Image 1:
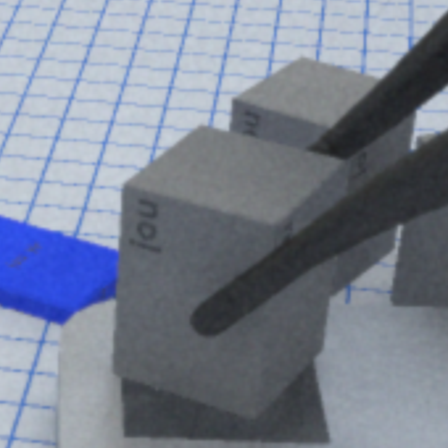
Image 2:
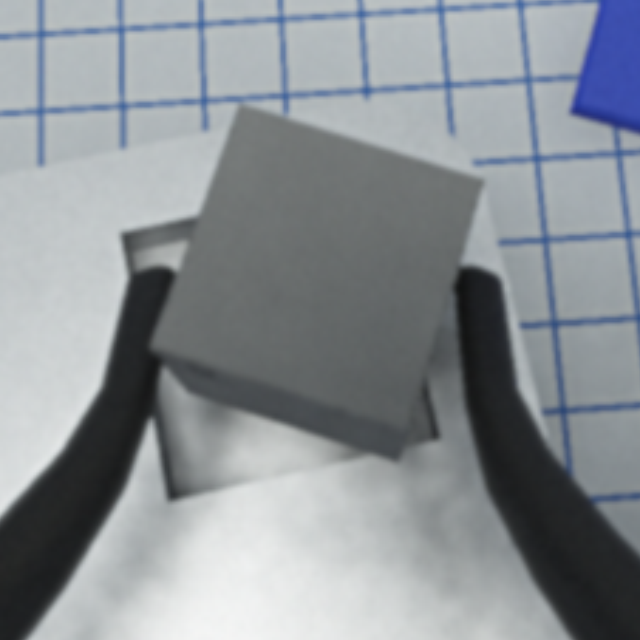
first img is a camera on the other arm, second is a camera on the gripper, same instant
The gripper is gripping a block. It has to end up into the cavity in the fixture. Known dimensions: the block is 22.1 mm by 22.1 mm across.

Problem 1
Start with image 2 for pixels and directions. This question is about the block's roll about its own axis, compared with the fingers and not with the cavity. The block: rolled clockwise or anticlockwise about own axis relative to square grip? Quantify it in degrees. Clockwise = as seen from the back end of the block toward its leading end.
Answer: 18.0° clockwise

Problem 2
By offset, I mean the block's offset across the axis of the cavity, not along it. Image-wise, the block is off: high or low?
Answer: High

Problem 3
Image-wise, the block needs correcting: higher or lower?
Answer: Lower

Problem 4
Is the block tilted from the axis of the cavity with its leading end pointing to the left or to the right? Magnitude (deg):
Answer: 0.1° right

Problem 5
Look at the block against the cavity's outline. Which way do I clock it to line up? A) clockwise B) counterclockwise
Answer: B

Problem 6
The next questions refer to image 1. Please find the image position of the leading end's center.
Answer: (218,363)

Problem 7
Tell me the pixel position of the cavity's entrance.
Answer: (219,385)

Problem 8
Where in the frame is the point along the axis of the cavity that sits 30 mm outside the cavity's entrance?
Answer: (240,193)

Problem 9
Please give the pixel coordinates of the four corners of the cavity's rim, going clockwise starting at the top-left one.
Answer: (118,332), (309,338), (331,444), (123,437)

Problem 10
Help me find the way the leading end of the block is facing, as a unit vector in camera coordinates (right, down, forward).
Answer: [0.02, 0.83, 0.56]

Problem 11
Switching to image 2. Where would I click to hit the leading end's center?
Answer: (327,322)

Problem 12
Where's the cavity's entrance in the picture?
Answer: (276,333)

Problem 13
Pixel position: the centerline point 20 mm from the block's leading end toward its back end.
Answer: (323,284)

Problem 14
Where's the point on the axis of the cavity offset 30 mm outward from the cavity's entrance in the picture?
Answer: (258,280)

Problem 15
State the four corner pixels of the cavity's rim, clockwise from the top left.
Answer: (119,232), (379,175), (441,439), (167,503)

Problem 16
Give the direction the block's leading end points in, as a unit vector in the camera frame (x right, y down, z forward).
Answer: [0.00, 0.33, 0.94]

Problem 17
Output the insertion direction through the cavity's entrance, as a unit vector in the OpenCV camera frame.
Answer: [0.00, 0.32, 0.95]

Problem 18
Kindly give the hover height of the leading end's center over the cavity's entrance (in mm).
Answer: 0.5

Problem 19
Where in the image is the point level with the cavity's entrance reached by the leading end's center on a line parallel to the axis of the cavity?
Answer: (327,322)

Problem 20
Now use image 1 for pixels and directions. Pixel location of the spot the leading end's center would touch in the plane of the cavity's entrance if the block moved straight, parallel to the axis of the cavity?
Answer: (217,366)
